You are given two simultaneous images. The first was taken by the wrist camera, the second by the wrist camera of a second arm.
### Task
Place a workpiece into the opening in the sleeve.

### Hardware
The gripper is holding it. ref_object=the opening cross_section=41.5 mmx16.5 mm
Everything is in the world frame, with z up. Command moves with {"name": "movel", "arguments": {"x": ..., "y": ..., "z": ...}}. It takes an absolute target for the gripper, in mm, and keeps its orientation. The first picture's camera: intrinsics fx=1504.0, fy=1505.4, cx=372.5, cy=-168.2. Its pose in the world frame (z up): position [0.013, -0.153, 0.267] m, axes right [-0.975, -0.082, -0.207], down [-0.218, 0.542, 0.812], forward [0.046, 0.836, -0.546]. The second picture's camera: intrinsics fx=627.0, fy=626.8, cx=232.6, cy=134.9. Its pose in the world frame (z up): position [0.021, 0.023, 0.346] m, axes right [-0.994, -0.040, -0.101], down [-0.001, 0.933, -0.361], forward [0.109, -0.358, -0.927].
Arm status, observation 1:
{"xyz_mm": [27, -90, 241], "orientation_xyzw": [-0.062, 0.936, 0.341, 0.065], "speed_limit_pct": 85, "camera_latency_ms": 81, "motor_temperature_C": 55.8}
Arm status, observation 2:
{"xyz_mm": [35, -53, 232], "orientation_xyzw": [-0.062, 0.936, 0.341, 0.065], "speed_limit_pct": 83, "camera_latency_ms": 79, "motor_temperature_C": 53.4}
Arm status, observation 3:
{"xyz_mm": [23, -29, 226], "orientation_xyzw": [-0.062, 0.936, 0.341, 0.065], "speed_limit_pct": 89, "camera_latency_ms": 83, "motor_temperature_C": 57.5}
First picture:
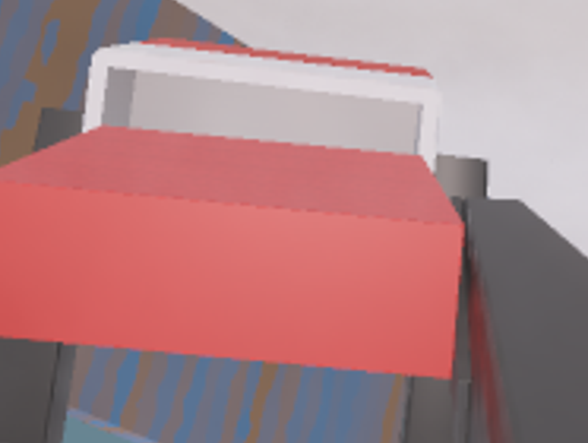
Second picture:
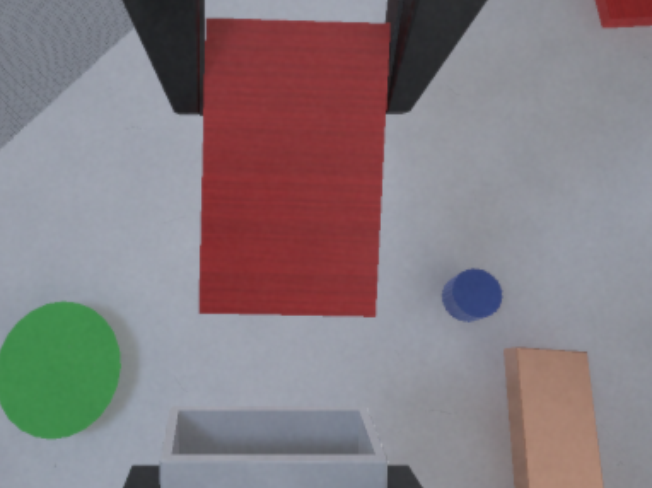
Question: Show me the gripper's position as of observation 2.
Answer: [35, -53, 232]

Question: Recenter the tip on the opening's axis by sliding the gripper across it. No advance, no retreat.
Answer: {"name": "movel", "arguments": {"x": 26, "y": -29, "z": 225}}
